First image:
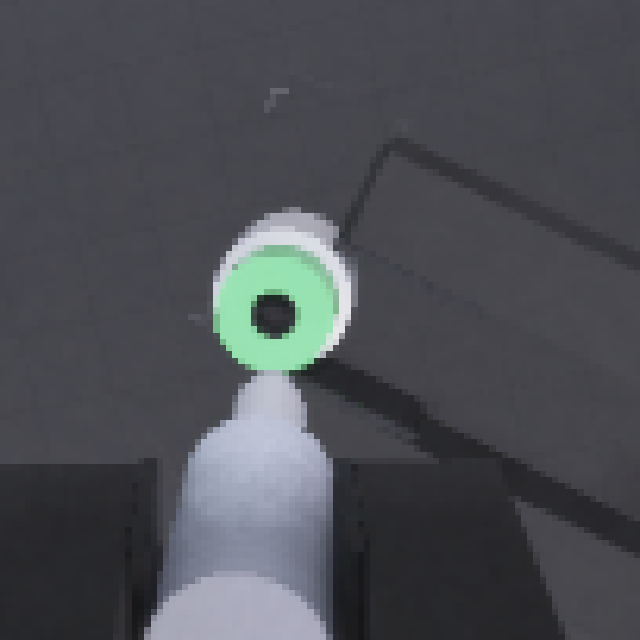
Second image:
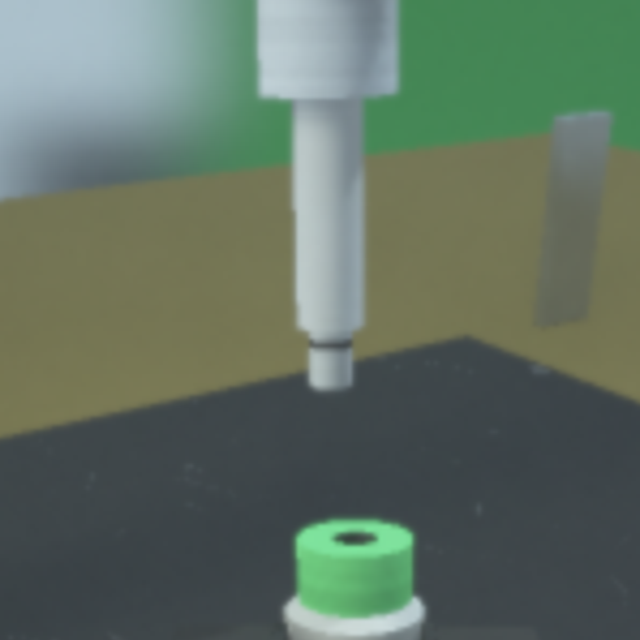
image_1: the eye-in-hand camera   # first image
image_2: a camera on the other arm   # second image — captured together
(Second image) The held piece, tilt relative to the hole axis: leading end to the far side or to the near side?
Far side
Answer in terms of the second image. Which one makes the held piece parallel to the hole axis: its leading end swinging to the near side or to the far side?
Near side
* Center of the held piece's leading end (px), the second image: (331,383)
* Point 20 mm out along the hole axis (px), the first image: (253,355)
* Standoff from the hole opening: 19.4 mm
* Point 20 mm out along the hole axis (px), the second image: (356,372)
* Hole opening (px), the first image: (274,314)
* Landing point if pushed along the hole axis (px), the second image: (331,546)
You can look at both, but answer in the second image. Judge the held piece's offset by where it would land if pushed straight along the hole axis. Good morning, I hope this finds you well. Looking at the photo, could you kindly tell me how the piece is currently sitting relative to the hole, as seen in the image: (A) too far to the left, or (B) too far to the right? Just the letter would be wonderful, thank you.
A
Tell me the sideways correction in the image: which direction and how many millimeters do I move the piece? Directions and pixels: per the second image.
Right, 2.8 mm
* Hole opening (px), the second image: (355,538)
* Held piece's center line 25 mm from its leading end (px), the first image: (261,467)
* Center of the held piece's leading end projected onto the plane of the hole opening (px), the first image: (289,348)
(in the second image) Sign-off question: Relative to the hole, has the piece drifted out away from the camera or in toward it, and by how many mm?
In toward the camera, 3.3 mm
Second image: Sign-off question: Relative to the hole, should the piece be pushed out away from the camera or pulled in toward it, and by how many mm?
Out away from the camera, 3.3 mm
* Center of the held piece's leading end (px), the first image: (271,389)
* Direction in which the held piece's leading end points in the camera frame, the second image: [0.02, 0.90, 0.44]
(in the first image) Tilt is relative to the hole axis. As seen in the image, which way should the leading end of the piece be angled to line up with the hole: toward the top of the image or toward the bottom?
bottom
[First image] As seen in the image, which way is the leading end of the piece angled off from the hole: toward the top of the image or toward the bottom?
top
